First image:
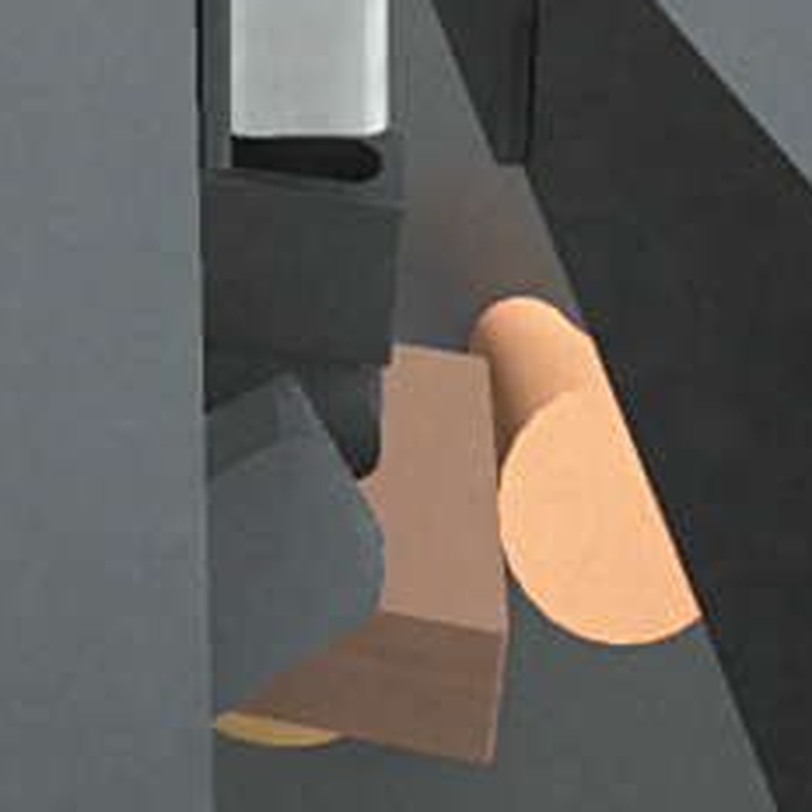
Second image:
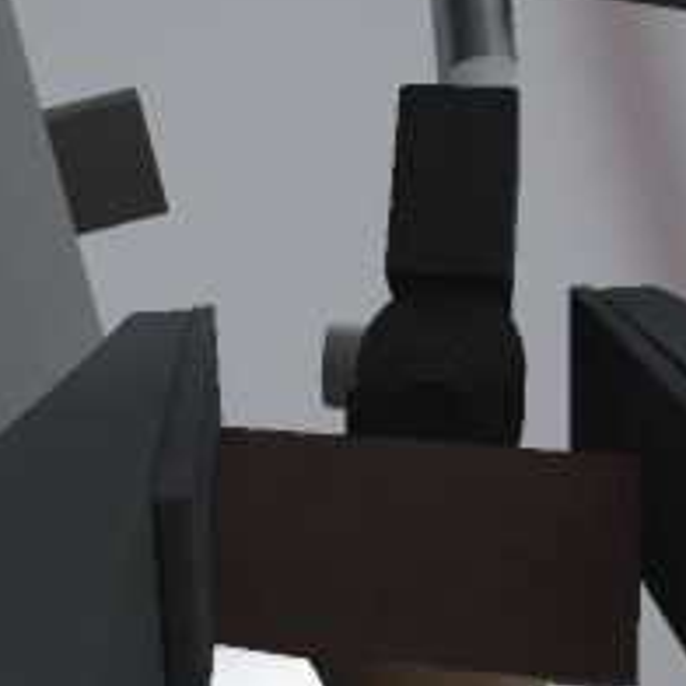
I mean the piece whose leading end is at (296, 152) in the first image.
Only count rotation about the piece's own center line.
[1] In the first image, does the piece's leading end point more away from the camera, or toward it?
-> Toward
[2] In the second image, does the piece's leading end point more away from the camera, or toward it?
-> Away
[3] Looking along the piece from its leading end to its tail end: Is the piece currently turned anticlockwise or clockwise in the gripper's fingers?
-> Clockwise
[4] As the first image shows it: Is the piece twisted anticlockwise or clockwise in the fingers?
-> Clockwise
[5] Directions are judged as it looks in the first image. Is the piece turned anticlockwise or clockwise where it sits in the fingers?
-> Clockwise
